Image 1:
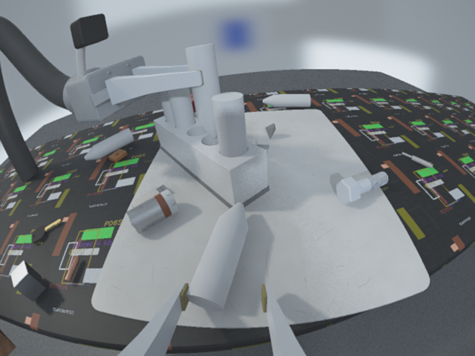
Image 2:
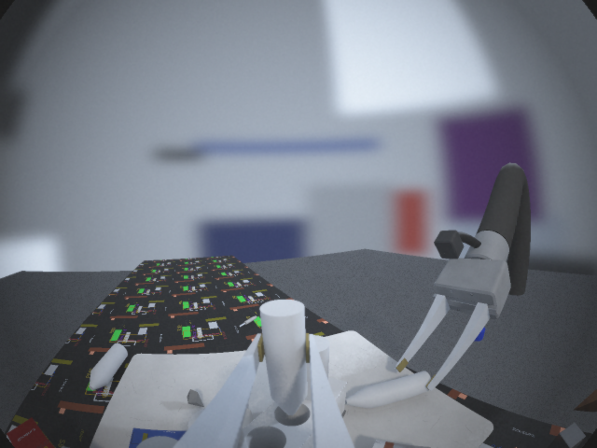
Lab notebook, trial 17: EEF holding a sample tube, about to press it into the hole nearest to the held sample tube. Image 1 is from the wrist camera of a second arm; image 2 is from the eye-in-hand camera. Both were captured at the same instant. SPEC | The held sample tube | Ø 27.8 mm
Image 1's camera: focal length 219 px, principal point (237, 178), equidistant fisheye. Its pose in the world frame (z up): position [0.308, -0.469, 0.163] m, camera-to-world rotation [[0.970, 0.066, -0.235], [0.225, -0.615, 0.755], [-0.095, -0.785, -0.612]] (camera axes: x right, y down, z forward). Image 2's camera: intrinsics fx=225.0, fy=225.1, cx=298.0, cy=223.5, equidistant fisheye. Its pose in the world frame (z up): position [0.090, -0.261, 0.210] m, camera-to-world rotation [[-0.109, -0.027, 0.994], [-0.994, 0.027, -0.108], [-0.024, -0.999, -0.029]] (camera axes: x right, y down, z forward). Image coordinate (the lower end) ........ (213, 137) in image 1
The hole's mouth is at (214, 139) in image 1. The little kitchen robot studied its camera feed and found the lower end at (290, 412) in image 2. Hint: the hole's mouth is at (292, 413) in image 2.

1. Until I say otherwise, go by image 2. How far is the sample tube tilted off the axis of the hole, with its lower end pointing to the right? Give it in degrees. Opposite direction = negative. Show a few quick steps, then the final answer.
Lower end at (290, 412)
50 mm back along its center line: (286, 369)
If it were straight, that would be at (288, 369)
The difference has a component of 1.2 px to the left
At about 1.42 px/mm, that's 1.2 / 1.42 = 0.8 mm
Its back end leans asin(0.8 / 50) = 1° that way, so its lower end points to the right
Final answer: 1
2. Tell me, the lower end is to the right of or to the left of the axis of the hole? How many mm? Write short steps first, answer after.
Lower end at (290, 412), hole at (292, 413)
Gap along the axis ≈ 2.0 mm
Pushed straight in, it lands at (290, 413)
Its miss has a component of 1.2 px to the left
Scale that way ≈ 1.23 px/mm
Offset = 1.2 / 1.23 = 1.0 mm
Final answer: left, 1.0 mm
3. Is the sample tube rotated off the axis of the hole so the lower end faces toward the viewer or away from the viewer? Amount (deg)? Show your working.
If it were straight, the sample tube would be seen about 40° from end-on
It's seen about 40° from end-on
Its back end leans 40 - 40 = 0°
Final answer: 0 degrees
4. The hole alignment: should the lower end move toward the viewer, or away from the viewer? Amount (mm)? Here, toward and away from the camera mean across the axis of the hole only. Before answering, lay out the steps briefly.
Image 2: lower end at (290, 412), hole at (292, 413)
Image 1: lower end at (213, 137), hole at (214, 139)
Let g be the gap along the axis, d the offset away from image 2's camera, and s the offset to the right in image 2
s ≈ -1.0 mm
In image 2 it looks 0.8 mm out along the axis: 0.65 g + 0.76 d = 0.8
In image 1 it looks 2.3 mm out along the axis: 0.89 g - 0.19 d - 0.41 s = 2.3
Solving: g = 2.0 mm, d = -0.6 mm
Final answer: away, 0.6 mm
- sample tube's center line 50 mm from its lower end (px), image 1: (206, 93)
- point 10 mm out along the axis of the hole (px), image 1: (212, 131)
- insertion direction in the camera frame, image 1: [0.10, 0.79, 0.61]
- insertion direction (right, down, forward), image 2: [0.02, 1.00, 0.03]
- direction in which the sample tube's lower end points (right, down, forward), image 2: [0.04, 1.00, 0.03]
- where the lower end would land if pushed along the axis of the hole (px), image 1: (213, 138)
